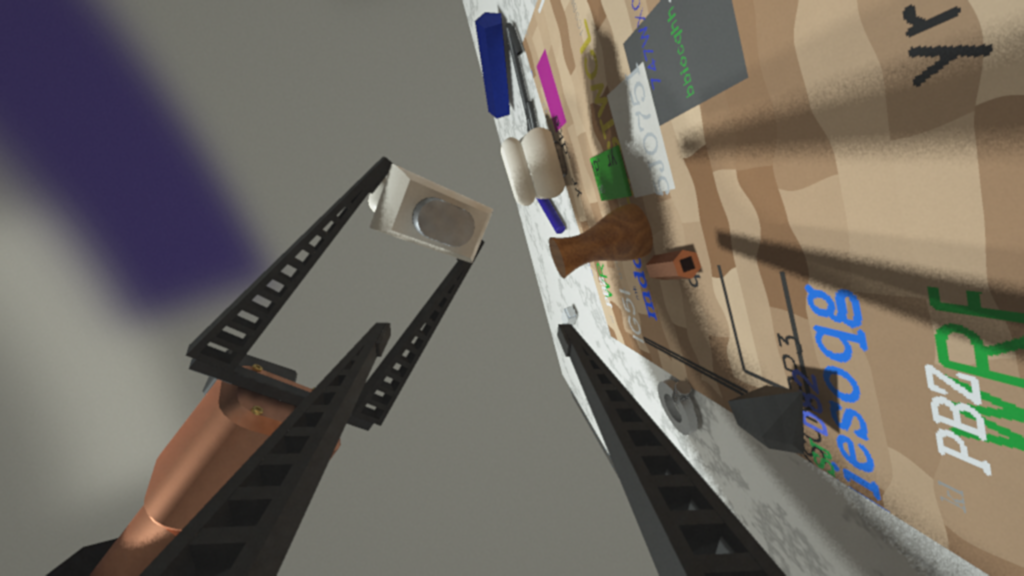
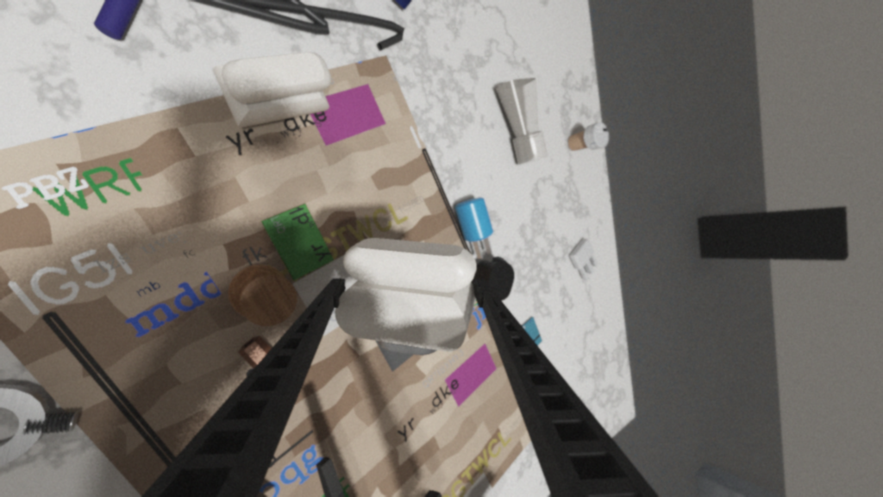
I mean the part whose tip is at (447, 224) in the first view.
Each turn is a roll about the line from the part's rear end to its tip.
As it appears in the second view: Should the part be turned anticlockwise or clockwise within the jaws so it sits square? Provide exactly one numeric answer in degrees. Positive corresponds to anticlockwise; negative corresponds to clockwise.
17
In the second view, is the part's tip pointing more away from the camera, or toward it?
Away
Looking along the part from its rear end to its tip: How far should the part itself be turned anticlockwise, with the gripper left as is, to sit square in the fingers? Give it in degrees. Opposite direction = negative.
17
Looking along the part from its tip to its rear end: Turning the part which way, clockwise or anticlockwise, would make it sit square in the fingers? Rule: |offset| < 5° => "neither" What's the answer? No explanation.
Clockwise
